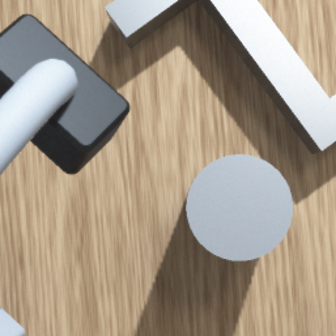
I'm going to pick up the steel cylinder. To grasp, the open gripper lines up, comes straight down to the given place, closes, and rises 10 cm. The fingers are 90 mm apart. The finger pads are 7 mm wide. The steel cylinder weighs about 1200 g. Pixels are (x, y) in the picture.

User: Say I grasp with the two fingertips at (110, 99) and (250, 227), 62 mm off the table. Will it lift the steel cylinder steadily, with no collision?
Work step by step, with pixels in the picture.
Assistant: Way in: a finger hits the steel cylinder at (252, 237).
Answer: No
